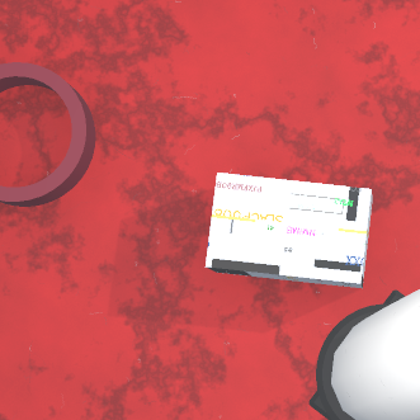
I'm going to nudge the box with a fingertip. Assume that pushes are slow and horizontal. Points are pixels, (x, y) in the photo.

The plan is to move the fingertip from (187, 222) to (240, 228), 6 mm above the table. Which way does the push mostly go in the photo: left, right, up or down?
right

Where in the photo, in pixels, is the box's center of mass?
(291, 231)

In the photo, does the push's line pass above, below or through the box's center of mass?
Through it

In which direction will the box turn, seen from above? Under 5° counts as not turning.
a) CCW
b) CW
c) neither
c
